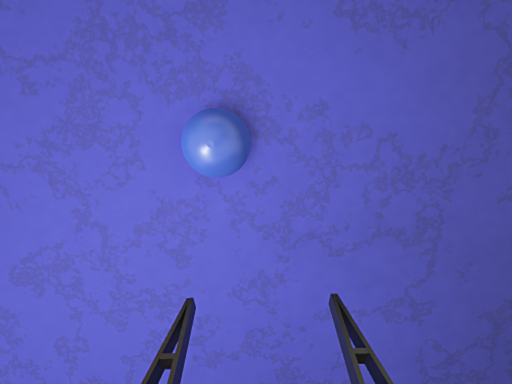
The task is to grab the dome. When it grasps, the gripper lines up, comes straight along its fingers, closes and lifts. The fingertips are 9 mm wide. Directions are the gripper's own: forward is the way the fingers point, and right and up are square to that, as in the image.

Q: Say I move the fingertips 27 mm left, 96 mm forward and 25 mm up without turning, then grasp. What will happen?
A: A finger catches its edge, and pushes it aside.

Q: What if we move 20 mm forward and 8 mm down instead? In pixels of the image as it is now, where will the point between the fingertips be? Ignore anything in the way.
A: [261, 278]

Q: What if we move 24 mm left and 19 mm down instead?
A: [221, 321]

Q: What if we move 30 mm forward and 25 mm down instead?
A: [261, 282]

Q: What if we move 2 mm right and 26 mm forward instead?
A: [263, 262]

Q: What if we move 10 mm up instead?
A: [261, 289]

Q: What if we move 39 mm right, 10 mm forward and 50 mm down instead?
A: [320, 330]

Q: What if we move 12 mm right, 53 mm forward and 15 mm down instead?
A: [275, 247]

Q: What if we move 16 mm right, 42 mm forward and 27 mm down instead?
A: [282, 270]
